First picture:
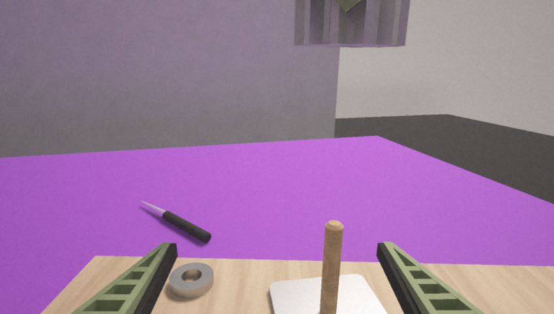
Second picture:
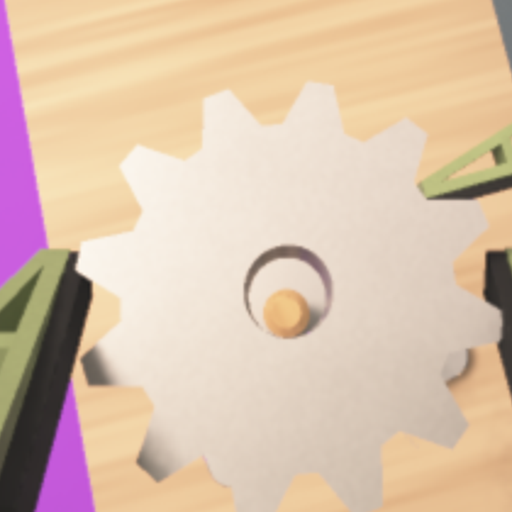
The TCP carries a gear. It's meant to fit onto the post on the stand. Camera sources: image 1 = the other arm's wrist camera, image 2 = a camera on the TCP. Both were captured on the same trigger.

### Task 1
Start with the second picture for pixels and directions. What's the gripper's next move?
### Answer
It's lined up and straight, so guide it straight on.
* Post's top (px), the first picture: (334, 222)
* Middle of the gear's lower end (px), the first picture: (347, 46)
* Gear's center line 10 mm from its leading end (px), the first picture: (349, 16)
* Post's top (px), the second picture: (286, 313)
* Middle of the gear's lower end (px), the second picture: (287, 297)
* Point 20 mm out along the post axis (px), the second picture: (286, 309)
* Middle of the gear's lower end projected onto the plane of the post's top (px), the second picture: (286, 313)
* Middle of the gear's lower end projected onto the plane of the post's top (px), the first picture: (334, 222)
